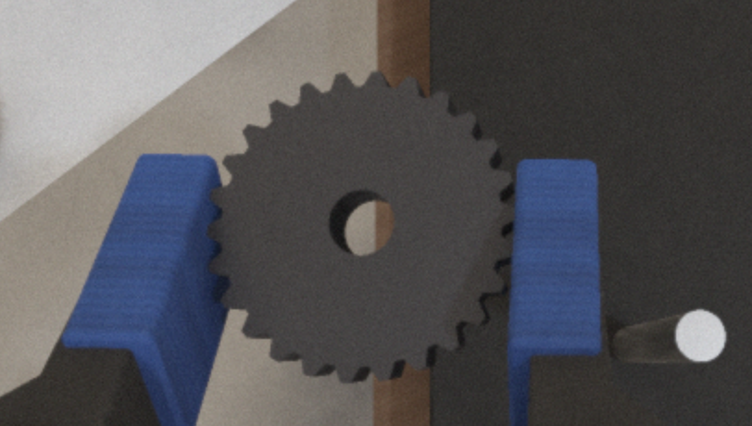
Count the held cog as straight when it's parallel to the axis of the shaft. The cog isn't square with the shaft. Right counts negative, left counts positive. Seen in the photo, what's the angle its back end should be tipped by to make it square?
-5°
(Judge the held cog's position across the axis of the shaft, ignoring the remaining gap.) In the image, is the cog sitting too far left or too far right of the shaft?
Left
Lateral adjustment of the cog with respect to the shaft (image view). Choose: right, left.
Right
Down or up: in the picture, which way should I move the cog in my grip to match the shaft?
down
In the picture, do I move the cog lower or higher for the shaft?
Move it lower in the picture.
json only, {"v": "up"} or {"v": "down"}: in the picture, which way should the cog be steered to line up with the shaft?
{"v": "down"}
